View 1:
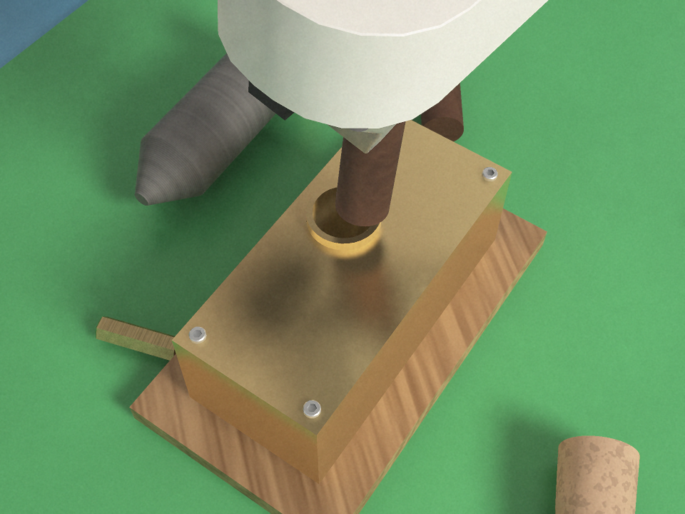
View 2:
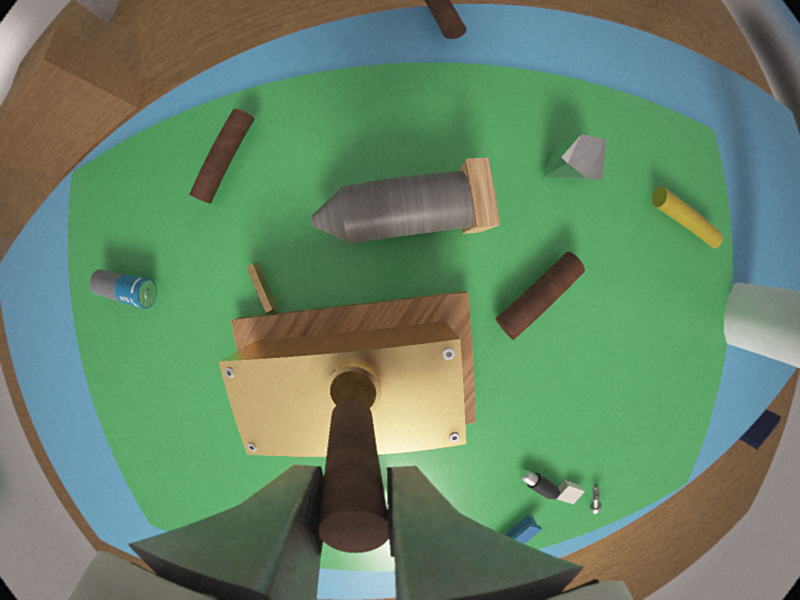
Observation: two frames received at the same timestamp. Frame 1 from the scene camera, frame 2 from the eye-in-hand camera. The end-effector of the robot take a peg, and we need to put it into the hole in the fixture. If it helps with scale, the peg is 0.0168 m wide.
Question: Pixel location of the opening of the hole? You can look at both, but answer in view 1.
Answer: (343, 211)
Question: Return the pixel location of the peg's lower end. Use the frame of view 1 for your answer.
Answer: (362, 205)
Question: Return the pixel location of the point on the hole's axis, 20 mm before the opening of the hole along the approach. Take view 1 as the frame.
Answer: (344, 173)
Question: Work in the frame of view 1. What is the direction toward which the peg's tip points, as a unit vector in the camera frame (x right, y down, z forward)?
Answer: [-0.09, 0.63, 0.77]
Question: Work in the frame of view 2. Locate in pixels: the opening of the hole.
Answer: (352, 393)
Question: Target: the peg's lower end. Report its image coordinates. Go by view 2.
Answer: (351, 417)
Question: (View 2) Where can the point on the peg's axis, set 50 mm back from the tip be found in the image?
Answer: (353, 503)
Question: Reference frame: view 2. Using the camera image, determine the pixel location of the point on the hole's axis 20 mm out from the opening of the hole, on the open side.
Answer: (345, 415)
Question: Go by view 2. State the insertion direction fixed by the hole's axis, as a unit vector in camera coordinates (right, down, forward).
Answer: [-0.01, -0.12, 0.99]
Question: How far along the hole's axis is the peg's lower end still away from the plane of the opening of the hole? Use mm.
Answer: 9 mm
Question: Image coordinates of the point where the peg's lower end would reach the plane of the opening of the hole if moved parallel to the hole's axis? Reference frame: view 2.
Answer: (354, 407)
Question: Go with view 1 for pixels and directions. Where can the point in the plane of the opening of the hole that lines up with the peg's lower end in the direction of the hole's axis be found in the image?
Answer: (361, 222)
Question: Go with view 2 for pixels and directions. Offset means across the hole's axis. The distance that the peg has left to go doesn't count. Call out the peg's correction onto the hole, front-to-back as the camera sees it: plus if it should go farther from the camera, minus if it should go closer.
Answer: -6 mm
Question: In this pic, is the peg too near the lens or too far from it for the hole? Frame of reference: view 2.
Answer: Too far
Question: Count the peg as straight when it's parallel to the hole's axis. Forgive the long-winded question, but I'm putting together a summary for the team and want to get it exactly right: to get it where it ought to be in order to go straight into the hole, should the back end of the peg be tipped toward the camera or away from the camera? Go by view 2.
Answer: Away
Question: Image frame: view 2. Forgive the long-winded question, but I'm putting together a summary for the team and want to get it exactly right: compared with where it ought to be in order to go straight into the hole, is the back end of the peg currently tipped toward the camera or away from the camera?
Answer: Toward
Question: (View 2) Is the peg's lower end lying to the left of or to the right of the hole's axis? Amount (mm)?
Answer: right, 3 mm
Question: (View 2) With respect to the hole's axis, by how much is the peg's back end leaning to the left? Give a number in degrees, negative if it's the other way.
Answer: -7.5
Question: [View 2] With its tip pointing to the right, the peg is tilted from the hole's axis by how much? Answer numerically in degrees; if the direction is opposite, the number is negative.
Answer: -7.5
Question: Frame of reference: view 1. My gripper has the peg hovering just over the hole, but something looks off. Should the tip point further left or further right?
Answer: Further right.
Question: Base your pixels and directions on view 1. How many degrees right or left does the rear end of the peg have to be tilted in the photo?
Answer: 4.6° left.
